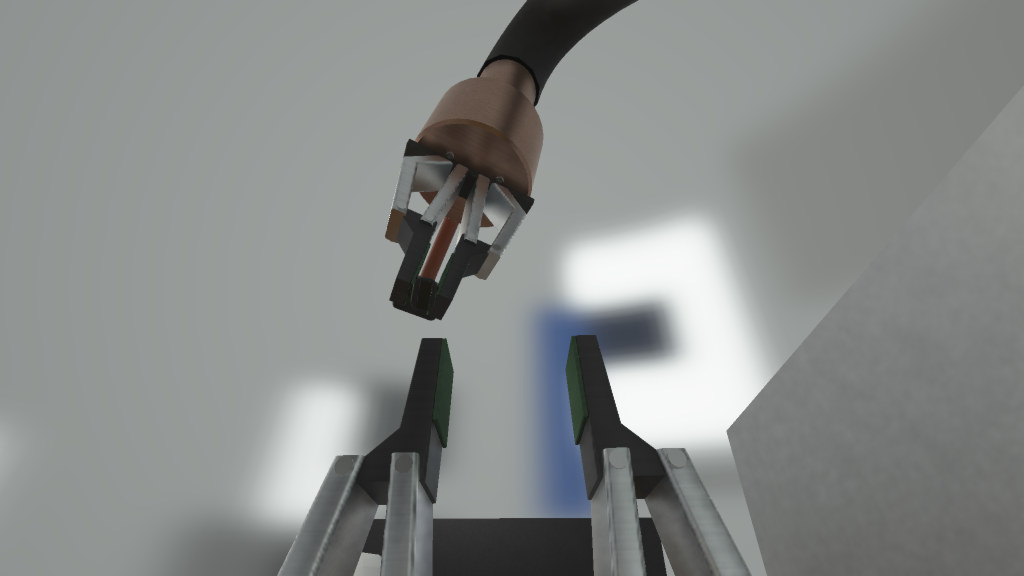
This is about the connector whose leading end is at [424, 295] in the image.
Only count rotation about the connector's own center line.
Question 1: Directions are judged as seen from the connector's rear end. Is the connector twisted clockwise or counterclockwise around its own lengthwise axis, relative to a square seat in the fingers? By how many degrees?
13.2° clockwise
